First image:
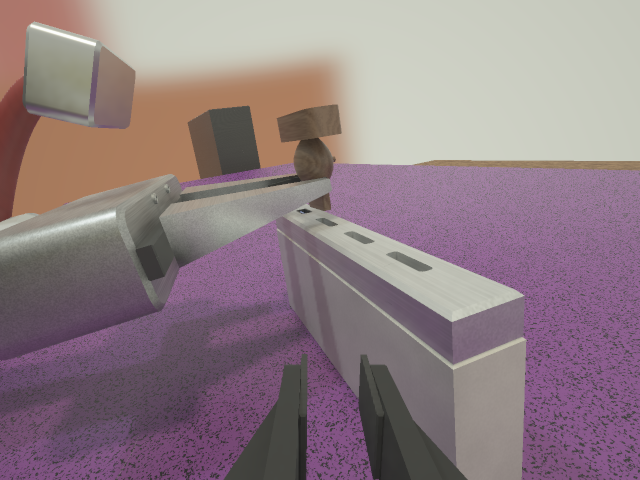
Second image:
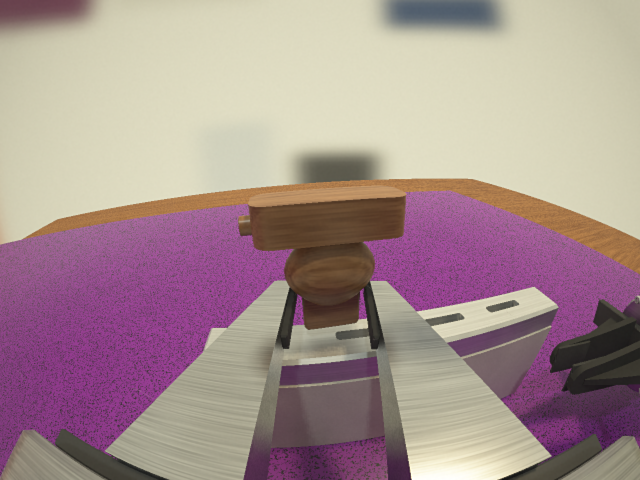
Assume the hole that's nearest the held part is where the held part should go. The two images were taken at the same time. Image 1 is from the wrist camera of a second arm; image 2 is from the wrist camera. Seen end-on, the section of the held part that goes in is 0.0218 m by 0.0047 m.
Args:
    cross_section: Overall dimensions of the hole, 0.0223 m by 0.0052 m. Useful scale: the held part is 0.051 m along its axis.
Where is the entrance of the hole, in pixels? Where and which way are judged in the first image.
(326, 221)
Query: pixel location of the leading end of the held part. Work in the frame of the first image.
(320, 208)
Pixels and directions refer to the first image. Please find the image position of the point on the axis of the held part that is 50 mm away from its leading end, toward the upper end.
(305, 114)
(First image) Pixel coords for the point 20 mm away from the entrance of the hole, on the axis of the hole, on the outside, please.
(321, 184)
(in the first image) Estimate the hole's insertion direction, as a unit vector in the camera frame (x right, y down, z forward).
[0.13, 0.95, 0.29]
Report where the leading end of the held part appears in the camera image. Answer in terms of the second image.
(331, 323)
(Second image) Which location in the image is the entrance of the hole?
(362, 332)
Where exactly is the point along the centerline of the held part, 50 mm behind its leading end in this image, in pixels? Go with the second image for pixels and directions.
(328, 198)
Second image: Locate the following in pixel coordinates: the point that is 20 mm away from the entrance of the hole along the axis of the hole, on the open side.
(365, 292)
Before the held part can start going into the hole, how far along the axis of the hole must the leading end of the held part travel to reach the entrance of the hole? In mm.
5.3 mm
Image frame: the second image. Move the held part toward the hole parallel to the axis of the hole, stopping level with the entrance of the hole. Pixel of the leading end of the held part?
(331, 333)
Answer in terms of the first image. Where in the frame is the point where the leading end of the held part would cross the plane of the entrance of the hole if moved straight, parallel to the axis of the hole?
(321, 217)
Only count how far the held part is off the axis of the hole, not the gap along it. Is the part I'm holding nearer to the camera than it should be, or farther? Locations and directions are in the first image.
It's farther than it should be.
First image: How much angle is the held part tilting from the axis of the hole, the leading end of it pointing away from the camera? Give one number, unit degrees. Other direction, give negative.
0
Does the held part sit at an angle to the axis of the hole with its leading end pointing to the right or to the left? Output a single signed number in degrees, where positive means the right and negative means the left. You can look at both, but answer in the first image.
+1
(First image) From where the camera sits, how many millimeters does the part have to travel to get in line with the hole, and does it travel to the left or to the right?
2.3 mm, to the right
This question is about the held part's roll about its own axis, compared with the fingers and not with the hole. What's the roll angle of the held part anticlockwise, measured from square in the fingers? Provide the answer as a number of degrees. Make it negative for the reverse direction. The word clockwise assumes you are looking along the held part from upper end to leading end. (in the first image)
+11
